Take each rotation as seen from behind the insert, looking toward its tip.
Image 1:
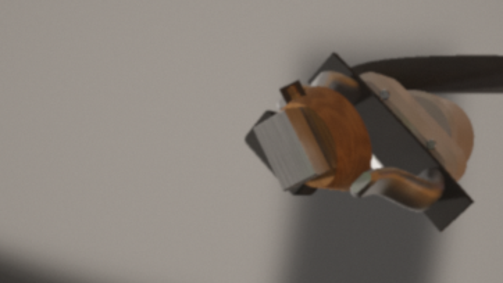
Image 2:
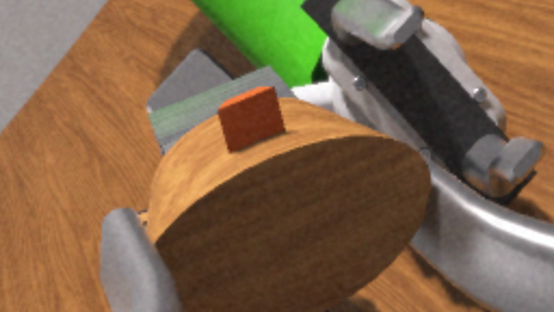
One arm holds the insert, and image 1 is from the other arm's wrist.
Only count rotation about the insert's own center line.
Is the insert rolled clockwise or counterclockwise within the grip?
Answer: Counterclockwise
